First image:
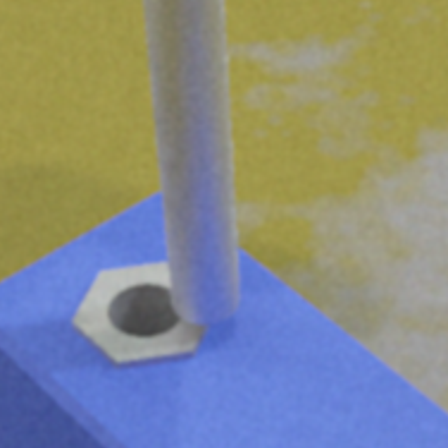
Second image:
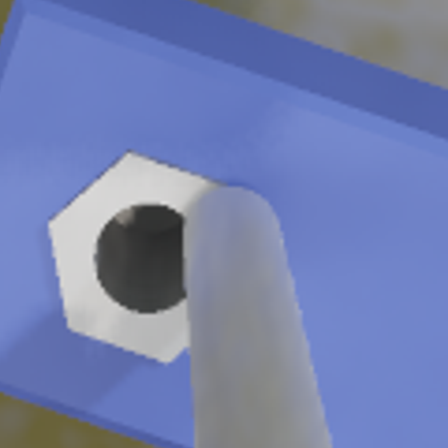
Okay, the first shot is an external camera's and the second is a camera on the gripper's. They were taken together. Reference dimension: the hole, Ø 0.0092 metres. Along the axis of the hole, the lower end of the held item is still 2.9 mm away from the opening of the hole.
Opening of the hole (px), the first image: (145, 310)
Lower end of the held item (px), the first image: (205, 299)
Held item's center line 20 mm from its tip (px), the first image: (196, 173)
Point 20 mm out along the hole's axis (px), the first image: (135, 183)
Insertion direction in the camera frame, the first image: [0.05, 0.70, 0.71]
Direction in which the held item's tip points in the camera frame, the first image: [0.07, 0.67, 0.74]
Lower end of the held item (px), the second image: (231, 235)
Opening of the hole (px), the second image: (148, 258)
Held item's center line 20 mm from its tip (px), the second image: (245, 329)
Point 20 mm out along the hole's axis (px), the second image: (146, 342)
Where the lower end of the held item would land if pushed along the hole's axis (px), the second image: (230, 225)
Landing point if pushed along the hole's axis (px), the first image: (206, 316)
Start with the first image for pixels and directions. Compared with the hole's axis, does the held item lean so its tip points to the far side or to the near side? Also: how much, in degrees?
2° to the far side
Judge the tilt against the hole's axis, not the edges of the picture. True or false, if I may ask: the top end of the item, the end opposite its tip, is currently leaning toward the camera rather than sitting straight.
True
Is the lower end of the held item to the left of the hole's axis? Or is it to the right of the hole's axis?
Right
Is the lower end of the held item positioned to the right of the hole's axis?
Yes
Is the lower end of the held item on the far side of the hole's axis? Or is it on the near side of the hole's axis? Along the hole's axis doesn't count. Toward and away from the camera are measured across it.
Near side
